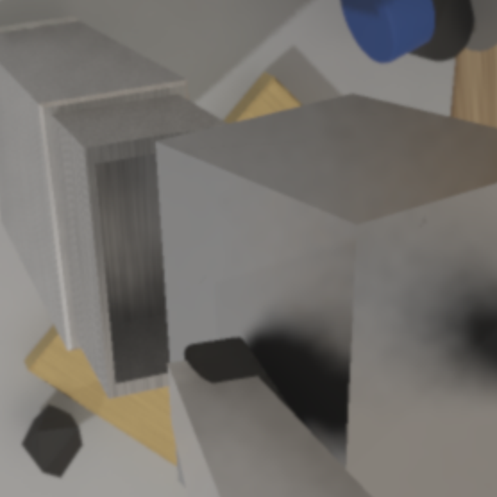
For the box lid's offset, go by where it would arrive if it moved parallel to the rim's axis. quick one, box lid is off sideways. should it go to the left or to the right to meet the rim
to the left
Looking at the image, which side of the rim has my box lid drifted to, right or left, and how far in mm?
Right, 4.3 mm
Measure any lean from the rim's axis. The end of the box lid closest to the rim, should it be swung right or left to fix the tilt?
It should be swung right.
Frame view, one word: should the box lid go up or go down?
down
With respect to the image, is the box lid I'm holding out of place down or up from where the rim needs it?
up
